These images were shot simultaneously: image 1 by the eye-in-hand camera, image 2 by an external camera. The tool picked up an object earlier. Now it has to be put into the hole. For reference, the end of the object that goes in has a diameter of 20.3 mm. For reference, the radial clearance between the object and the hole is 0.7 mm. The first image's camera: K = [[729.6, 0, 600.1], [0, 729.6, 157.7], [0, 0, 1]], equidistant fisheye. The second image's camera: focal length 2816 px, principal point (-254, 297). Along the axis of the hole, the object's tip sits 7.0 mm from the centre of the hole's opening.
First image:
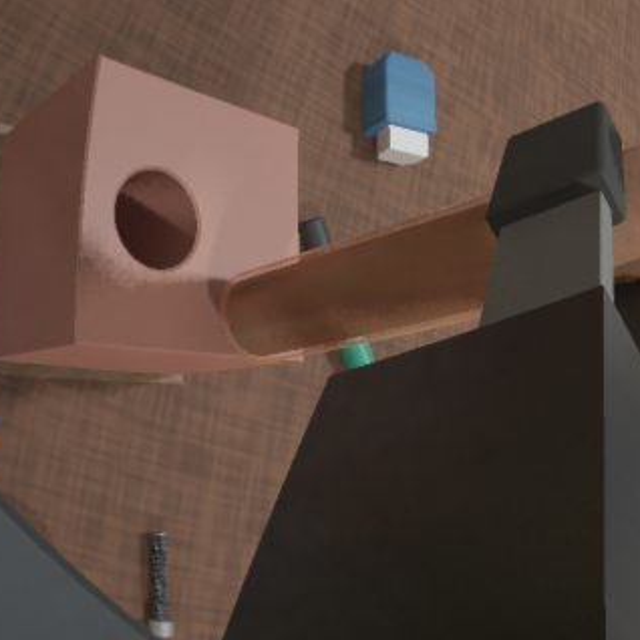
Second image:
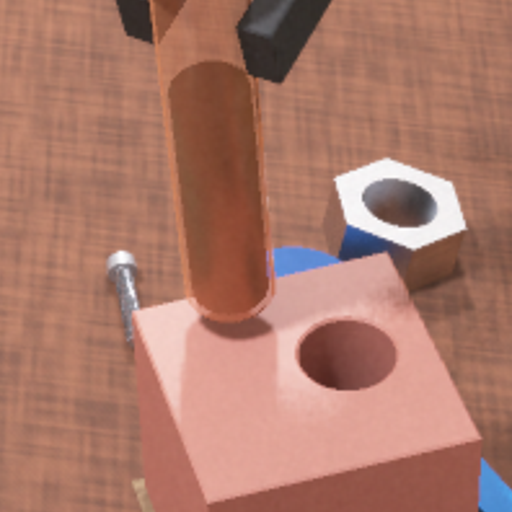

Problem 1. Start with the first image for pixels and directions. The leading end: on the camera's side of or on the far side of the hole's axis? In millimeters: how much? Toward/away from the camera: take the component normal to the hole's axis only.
Far side, 12.2 mm
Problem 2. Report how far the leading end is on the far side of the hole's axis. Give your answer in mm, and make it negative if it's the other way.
12.2
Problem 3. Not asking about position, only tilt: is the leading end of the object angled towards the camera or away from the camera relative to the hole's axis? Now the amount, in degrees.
Towards, 4 degrees
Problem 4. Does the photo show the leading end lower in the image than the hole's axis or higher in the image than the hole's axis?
Lower
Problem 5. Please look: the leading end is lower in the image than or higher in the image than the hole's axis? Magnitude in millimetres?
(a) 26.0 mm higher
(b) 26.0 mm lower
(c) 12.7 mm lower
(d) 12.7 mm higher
b
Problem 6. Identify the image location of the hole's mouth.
(158, 218)
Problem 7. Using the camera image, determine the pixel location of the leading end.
(251, 318)
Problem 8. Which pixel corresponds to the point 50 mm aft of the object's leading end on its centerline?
(431, 270)
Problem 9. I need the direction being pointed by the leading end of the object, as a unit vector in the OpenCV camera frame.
[-0.90, 0.29, 0.32]
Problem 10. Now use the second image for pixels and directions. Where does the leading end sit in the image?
(230, 290)
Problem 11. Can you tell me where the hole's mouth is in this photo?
(347, 353)
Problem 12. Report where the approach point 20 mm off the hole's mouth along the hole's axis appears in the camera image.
(347, 290)
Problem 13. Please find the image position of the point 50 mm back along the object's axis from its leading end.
(214, 138)
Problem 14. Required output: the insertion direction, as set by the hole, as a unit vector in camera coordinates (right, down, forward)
[0.15, 0.70, 0.70]
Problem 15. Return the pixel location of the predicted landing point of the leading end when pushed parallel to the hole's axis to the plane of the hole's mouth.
(231, 312)
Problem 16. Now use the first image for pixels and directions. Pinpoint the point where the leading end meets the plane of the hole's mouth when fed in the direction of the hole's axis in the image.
(233, 321)
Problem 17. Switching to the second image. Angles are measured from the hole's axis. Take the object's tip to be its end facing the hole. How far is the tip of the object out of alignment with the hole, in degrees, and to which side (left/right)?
2 degrees, right
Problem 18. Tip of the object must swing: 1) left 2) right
1
